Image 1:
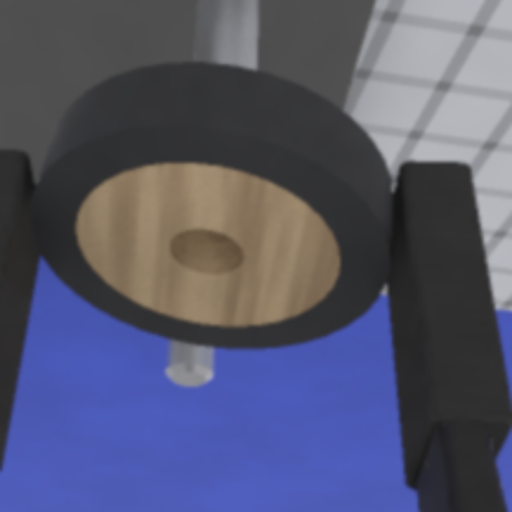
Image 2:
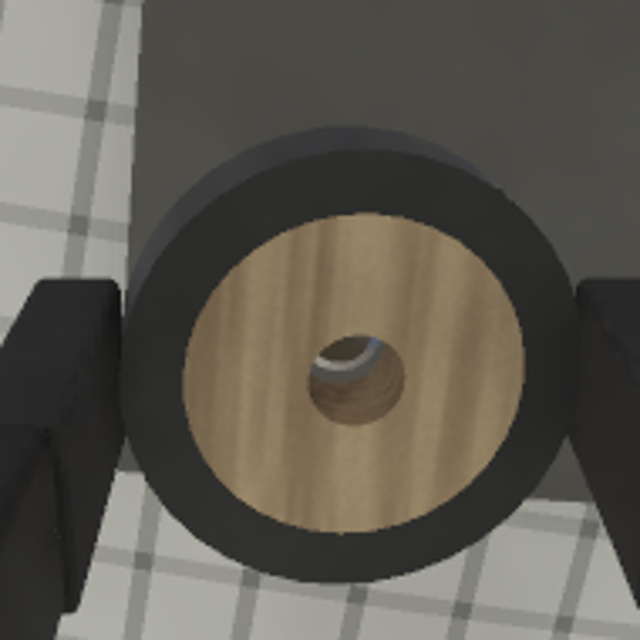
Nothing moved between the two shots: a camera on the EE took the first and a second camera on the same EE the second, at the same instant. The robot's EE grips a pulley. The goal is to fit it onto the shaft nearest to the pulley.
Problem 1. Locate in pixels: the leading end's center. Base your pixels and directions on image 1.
(219, 185)
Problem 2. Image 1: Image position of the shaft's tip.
(220, 165)
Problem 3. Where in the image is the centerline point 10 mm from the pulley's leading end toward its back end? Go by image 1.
(208, 243)
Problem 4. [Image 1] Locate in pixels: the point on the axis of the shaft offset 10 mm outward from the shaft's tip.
(216, 226)
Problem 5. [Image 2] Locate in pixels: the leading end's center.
(340, 340)
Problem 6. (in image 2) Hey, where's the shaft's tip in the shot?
(339, 332)
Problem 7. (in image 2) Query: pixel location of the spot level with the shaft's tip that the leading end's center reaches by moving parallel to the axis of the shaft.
(339, 332)
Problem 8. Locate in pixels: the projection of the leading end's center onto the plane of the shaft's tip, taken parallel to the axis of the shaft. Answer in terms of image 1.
(220, 165)
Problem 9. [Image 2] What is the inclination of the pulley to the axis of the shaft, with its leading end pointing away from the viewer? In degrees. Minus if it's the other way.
-7
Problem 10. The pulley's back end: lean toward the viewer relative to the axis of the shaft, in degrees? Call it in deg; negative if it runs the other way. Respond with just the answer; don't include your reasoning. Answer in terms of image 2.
-7
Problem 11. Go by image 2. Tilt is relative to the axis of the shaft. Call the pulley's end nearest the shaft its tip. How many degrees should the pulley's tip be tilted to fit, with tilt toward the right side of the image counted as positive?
5°
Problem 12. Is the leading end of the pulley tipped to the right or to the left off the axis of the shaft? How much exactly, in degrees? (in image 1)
Right, 6°
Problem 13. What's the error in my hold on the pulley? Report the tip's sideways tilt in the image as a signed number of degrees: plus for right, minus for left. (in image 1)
6°
